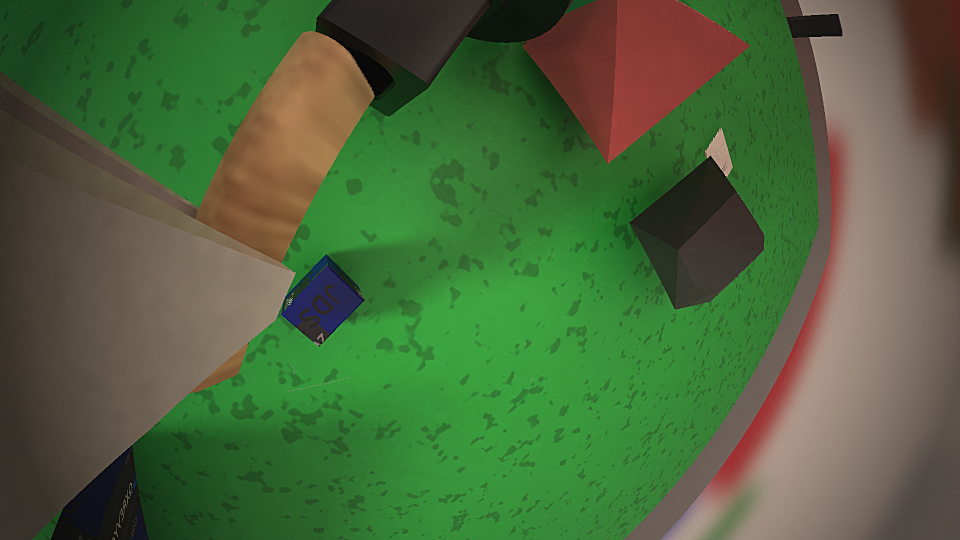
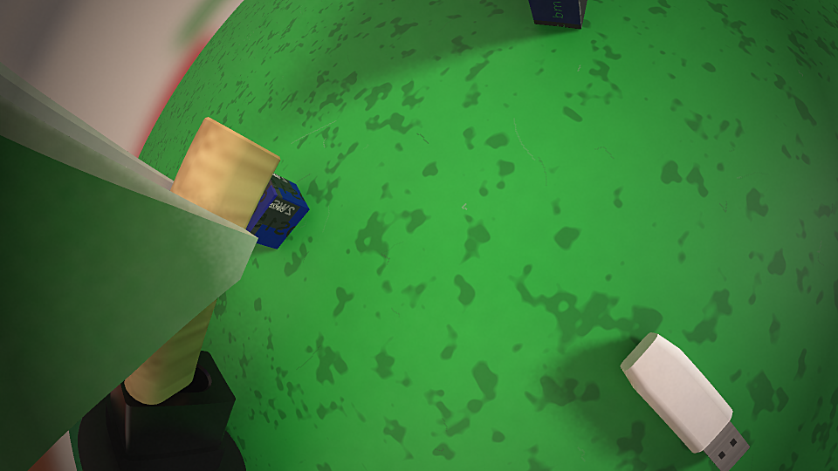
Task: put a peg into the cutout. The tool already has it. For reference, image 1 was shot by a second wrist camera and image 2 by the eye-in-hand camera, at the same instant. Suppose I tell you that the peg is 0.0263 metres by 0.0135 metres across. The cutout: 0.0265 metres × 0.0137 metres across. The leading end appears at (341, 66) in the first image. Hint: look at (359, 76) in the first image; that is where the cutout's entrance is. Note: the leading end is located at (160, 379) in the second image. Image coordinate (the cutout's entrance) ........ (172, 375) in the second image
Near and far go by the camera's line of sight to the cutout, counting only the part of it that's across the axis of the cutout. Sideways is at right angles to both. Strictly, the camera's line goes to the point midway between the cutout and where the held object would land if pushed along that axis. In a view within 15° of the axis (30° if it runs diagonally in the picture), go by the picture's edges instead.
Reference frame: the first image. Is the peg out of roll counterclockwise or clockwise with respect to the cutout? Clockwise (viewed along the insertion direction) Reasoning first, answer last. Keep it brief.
Across its leading end, its midline runs from (320, 58) to (364, 75)
Matched to the cutout, that would run from (317, 52) to (365, 80)
So it's rolled about 30° counterclockwise
Answer: counterclockwise
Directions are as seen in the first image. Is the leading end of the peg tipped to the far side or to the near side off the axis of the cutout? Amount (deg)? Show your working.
If it were straight, the peg would be seen about 73° from end-on
It's seen about 73° from end-on
Its tail end leans 73 - 73 = 0°
Answer: 0°
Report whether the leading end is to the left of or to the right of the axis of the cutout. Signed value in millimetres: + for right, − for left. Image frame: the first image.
-4.8
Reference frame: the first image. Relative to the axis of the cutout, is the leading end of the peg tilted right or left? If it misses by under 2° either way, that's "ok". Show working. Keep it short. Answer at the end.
Leading end at (341, 66)
30 mm back along its center line: (264, 192)
If it were straight, that would be at (264, 192)
The difference has a component of 0.0 px right
At about 4.68 px/mm, that's 0.0 / 4.68 = 0.0 mm
Its tail end leans asin(0.0 / 30) = 0° that way
Answer: ok
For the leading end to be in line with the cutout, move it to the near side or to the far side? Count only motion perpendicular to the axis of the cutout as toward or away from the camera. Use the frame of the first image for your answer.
far side
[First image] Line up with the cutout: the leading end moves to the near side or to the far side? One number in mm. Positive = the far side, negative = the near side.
5.9
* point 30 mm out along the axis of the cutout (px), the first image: (289, 191)
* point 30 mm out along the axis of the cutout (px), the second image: (193, 297)
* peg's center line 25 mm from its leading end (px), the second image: (174, 312)
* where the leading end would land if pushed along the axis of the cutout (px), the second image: (159, 384)
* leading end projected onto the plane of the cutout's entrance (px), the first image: (347, 58)
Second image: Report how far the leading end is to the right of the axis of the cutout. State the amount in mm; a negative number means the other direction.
-3.8
